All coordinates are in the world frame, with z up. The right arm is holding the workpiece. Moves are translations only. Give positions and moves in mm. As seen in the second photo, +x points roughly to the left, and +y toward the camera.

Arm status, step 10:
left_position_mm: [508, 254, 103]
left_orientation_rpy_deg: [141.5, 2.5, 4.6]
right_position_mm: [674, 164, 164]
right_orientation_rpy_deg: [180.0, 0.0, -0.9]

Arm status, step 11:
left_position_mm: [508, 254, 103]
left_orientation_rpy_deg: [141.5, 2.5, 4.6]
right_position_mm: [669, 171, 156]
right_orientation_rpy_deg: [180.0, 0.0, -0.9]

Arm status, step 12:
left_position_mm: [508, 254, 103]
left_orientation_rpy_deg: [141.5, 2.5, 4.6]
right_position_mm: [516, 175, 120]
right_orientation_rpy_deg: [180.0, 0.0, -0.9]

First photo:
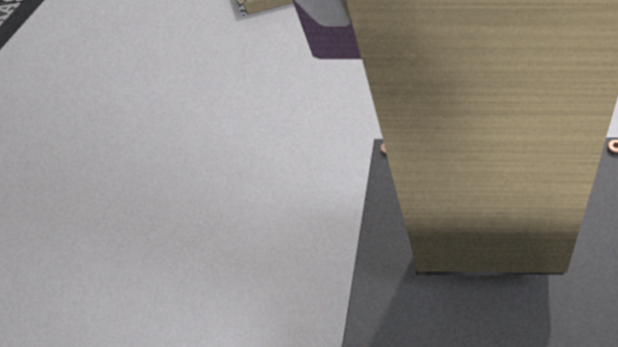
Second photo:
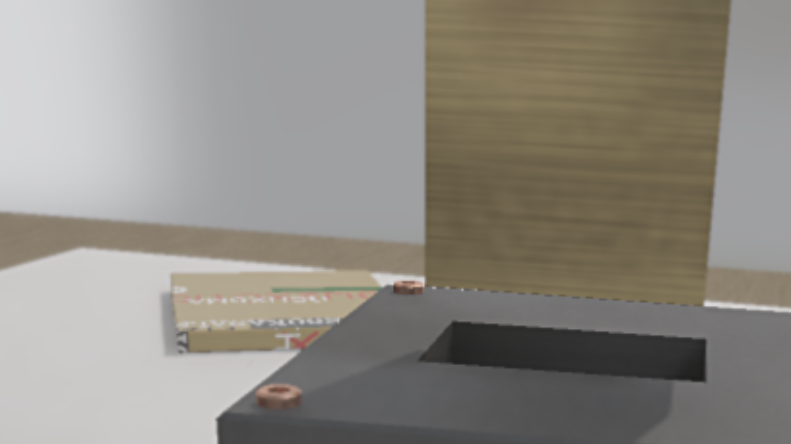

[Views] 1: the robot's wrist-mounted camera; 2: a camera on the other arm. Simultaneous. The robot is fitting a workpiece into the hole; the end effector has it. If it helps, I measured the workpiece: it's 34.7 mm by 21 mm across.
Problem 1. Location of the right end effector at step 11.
[669, 171, 156]

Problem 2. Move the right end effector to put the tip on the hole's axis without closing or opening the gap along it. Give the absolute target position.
[517, 168, 120]
